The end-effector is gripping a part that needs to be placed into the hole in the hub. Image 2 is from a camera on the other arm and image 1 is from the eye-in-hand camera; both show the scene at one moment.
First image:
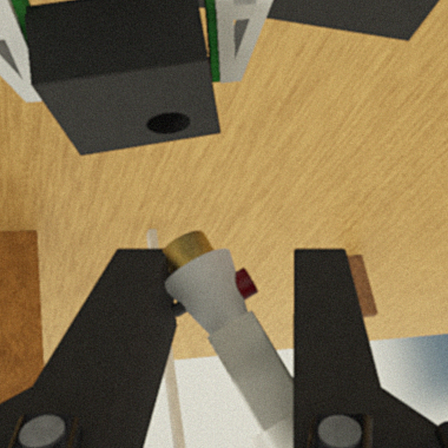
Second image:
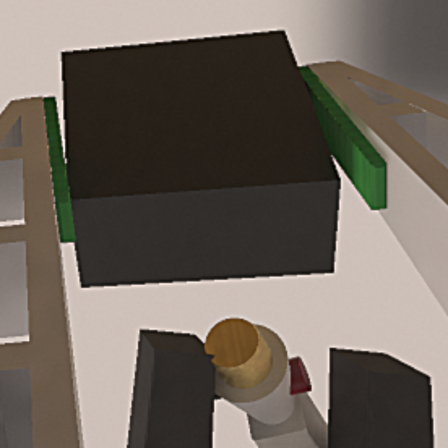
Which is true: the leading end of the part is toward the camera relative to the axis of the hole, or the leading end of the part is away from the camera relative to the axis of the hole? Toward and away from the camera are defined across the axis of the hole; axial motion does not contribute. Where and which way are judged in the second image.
toward
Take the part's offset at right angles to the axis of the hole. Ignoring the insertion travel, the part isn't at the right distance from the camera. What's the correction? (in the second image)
Move it farther from the camera.
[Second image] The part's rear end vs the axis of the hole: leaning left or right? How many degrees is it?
20.2° right
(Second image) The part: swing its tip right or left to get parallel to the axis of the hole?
right
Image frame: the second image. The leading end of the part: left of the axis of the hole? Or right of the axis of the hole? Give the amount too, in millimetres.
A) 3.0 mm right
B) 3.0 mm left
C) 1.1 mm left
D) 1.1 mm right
D
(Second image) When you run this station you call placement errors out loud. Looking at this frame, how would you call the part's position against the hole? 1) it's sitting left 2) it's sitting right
2
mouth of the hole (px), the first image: x=168, y=123
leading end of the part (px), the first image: x=182, y=243
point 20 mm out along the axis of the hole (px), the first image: x=183, y=215
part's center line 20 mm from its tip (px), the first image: x=239, y=341
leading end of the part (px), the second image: x=231, y=342
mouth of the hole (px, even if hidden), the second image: x=219, y=163
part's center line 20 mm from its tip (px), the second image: x=277, y=411
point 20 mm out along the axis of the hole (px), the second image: x=221, y=259
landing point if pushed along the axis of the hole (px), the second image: x=228, y=210
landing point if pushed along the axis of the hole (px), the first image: x=160, y=102
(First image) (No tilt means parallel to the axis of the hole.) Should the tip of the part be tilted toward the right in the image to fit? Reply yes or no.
yes
